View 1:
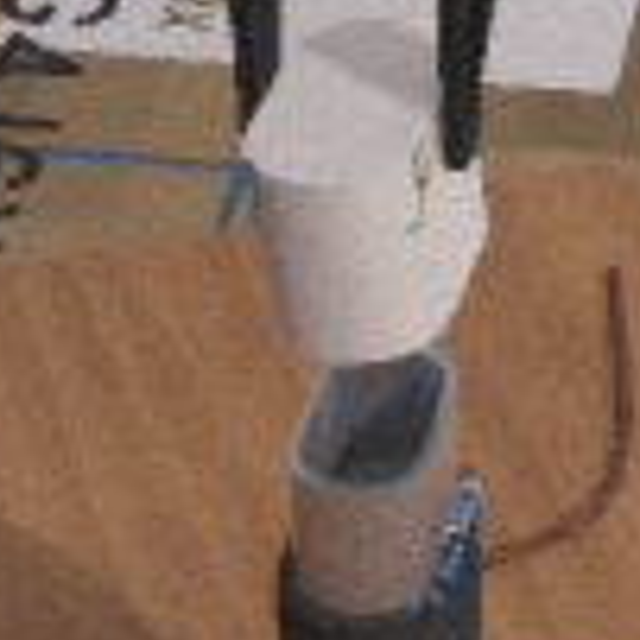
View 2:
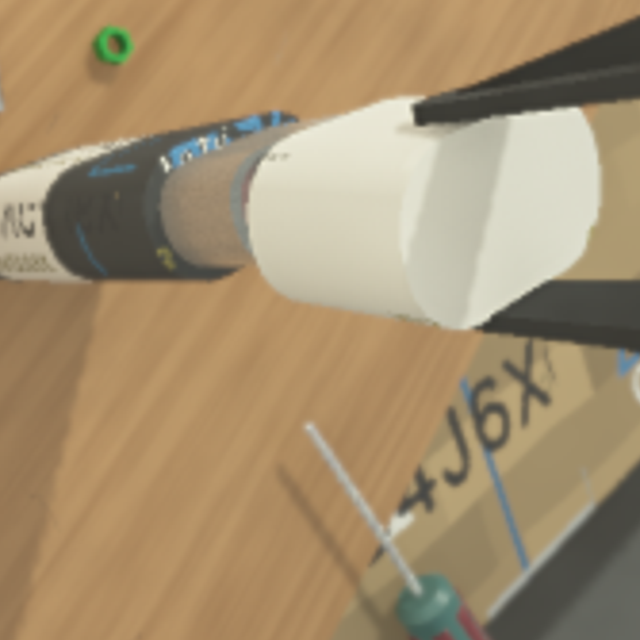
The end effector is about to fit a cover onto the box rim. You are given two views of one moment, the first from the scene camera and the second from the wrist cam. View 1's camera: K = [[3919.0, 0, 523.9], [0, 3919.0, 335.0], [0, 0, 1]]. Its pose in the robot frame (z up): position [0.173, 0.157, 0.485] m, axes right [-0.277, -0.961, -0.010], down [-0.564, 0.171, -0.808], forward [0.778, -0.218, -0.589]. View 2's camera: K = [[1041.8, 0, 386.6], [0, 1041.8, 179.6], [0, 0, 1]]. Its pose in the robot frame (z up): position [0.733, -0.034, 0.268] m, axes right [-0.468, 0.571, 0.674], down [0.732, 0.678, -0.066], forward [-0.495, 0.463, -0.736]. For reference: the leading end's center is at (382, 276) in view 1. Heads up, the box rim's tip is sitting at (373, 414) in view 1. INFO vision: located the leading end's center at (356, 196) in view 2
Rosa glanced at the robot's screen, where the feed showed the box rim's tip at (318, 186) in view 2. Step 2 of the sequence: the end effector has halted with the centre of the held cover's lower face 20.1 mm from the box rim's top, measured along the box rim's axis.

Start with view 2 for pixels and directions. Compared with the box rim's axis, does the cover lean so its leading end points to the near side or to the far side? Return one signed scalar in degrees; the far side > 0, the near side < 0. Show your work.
If it were straight, the cover would be seen about 41° from end-on
It's seen about 43° from end-on
Its tail end leans 43 - 41 = 2° to the far side, so its leading end points to the near side
So: -2
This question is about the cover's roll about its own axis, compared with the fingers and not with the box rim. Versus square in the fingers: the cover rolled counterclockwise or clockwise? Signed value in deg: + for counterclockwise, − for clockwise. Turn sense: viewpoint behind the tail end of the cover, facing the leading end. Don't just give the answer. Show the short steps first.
Across its leading end, its midline runs from (339, 116) to (372, 273)
Square in the fingers, that would run from (339, 116) to (372, 273)
So it's rolled about 0°
So: 0
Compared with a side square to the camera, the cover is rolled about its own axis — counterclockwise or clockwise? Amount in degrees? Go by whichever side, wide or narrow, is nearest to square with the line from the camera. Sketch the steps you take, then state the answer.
Across its leading end, its midline runs from (339, 116) to (372, 273)
Square to the camera, that would run from (362, 114) to (351, 278)
So it's rolled about 21° counterclockwise
So: Counterclockwise, 21°
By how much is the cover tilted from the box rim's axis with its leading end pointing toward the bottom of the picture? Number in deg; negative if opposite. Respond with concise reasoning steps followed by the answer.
Leading end at (356, 196)
30 mm back along its center line: (497, 205)
If it were straight, that would be at (491, 185)
The difference has a component of 21.3 px toward the bottom of the picture
At about 6.89 px/mm, that's 21.3 / 6.89 = 3.1 mm
Its tail end leans asin(3.1 / 30) = 6° that way, so its leading end points toward the top of the picture
So: -6
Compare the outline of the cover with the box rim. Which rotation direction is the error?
Clockwise
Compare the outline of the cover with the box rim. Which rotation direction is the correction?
Counterclockwise
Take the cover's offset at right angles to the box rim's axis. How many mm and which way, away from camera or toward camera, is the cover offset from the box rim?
8.4 mm toward the camera.
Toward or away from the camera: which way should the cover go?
Away from the camera
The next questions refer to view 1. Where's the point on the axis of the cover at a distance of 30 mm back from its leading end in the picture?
(354, 111)
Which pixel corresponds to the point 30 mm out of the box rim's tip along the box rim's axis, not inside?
(366, 255)
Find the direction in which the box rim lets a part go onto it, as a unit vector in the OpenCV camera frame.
[0.01, 0.81, 0.59]
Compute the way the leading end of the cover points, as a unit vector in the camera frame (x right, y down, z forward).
[0.12, 0.81, 0.57]
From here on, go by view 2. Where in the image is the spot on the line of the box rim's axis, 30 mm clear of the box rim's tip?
(432, 175)
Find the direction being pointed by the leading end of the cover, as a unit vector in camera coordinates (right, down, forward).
[-0.71, -0.03, 0.71]
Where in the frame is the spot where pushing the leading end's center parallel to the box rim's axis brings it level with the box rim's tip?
(283, 202)
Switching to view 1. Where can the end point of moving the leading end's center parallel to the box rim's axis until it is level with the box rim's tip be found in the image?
(386, 381)
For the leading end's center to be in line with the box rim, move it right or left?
Left
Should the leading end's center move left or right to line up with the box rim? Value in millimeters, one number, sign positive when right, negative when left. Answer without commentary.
-2.3
